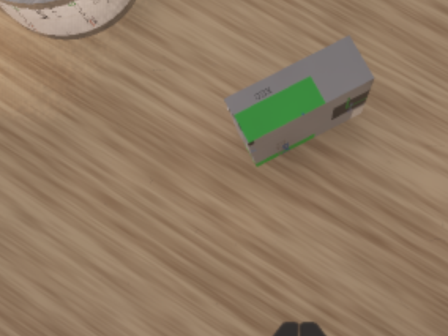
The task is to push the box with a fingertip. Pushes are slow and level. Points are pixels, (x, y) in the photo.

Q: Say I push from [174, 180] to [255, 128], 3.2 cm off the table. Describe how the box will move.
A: It slides along with almost no turn.
